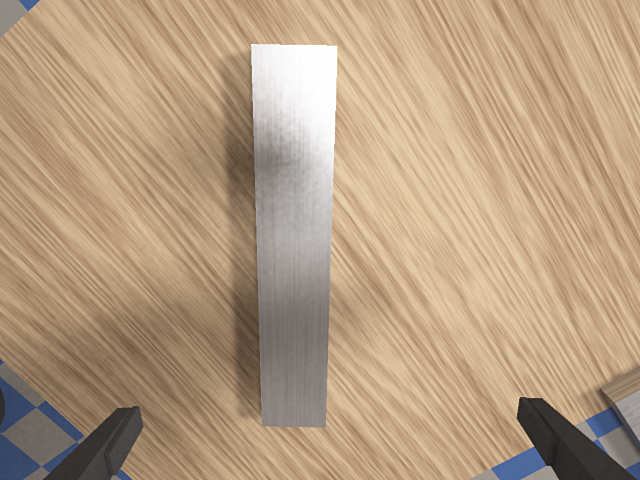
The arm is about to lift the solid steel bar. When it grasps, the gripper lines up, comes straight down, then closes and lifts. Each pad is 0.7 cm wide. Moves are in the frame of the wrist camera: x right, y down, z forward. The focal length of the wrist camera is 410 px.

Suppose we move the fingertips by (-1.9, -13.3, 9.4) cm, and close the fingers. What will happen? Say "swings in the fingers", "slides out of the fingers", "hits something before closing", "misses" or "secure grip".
swings in the fingers

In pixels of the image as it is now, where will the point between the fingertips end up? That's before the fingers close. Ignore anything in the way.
(286, 66)

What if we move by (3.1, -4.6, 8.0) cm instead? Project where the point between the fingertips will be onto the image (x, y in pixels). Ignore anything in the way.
(391, 241)

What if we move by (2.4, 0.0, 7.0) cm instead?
(379, 344)

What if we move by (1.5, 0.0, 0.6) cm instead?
(380, 402)

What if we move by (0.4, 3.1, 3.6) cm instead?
(337, 456)

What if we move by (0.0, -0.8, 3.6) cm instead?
(326, 346)

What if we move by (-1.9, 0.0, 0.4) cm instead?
(260, 406)

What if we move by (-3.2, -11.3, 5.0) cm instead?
(244, 69)
